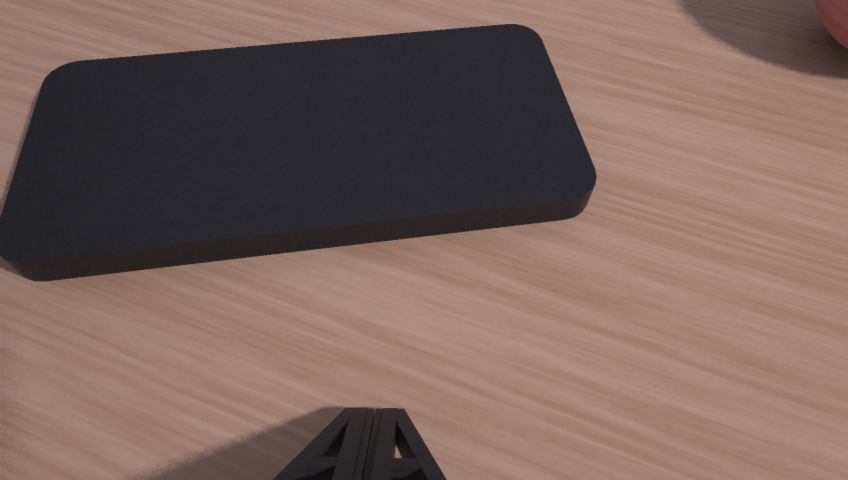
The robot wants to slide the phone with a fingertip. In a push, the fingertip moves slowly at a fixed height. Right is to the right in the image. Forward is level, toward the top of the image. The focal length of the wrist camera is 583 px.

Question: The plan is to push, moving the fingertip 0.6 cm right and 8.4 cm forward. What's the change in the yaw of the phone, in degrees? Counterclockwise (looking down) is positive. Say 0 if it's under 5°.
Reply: 20

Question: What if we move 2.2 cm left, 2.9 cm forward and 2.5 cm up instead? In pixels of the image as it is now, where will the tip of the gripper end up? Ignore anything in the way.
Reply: [271, 248]

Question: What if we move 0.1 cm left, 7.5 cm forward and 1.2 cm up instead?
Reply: [381, 135]
